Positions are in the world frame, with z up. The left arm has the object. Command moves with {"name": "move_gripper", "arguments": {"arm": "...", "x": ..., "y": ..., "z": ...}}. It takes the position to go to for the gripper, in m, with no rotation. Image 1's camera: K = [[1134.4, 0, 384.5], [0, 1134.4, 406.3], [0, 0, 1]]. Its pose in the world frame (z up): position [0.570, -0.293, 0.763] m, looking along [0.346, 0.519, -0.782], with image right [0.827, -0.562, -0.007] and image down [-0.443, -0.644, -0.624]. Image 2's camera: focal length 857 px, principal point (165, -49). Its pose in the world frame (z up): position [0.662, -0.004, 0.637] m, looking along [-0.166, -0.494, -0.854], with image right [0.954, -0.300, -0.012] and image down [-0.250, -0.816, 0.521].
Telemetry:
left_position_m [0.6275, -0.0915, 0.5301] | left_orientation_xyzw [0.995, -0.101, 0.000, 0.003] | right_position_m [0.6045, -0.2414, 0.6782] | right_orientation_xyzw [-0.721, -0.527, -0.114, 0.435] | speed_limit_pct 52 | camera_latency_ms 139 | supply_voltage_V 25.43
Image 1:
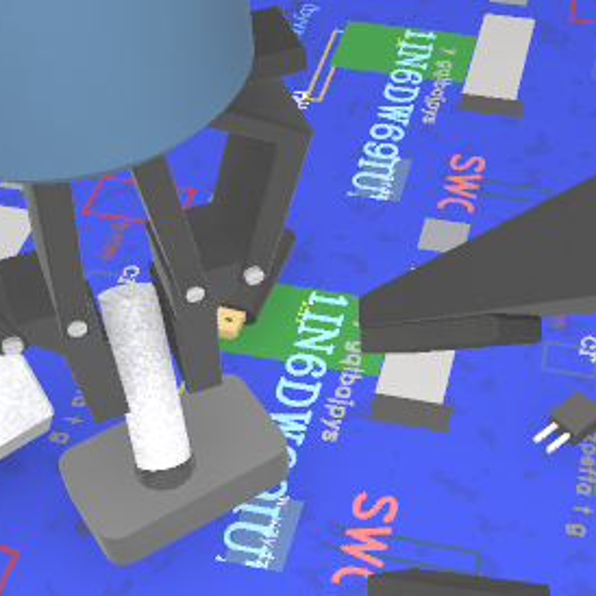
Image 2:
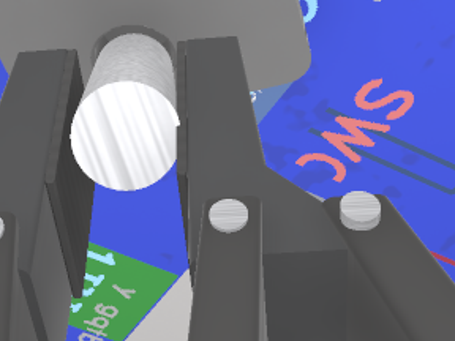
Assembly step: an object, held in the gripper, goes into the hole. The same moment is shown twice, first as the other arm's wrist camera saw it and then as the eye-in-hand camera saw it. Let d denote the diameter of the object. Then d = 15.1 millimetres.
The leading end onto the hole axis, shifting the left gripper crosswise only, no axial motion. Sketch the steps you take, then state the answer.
Now at [0.6275, -0.0915, 0.5301]
Move by [-0.0002, 0.0002, 0.0000]
x: 0.6275 - 0.0002 = 0.6273
y: -0.0915 + 0.0002 = -0.0913
z: 0.5301 + 0.0000 = 0.5301
Answer: {"name": "move_gripper", "arguments": {"arm": "left", "x": 0.6273, "y": -0.0913, "z": 0.5301}}

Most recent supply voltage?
25.43 V
